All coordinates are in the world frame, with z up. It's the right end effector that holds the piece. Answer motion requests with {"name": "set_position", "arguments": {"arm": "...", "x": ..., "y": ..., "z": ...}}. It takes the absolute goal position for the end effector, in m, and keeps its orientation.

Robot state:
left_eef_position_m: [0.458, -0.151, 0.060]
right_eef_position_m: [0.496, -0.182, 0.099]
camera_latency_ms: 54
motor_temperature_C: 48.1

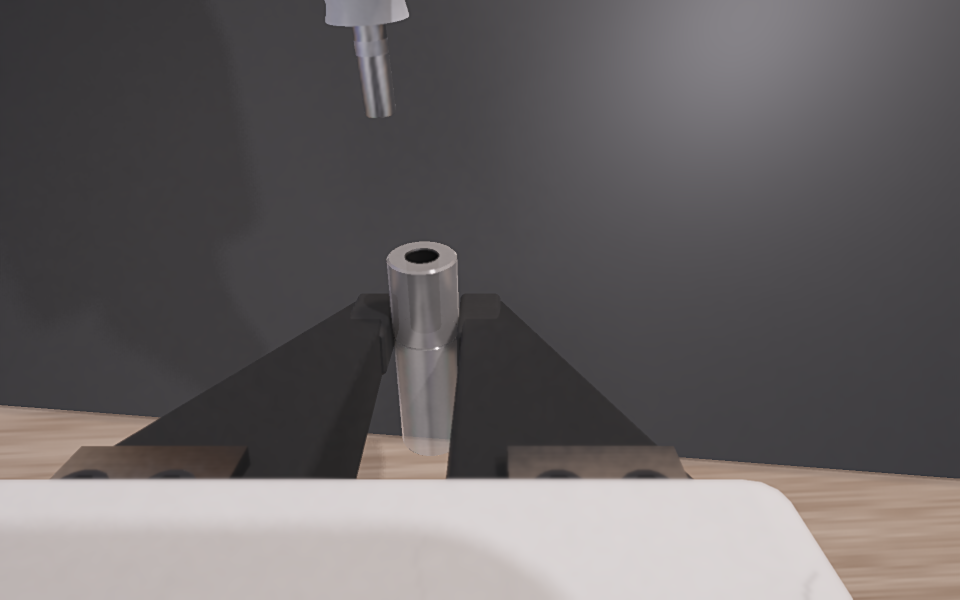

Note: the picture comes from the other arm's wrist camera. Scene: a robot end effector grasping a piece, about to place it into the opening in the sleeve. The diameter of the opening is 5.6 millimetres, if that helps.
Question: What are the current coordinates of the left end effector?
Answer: [0.458, -0.151, 0.060]

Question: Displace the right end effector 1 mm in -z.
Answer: {"name": "set_position", "arguments": {"arm": "right", "x": 0.496, "y": -0.182, "z": 0.098}}

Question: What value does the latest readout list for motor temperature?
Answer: 48.1 C
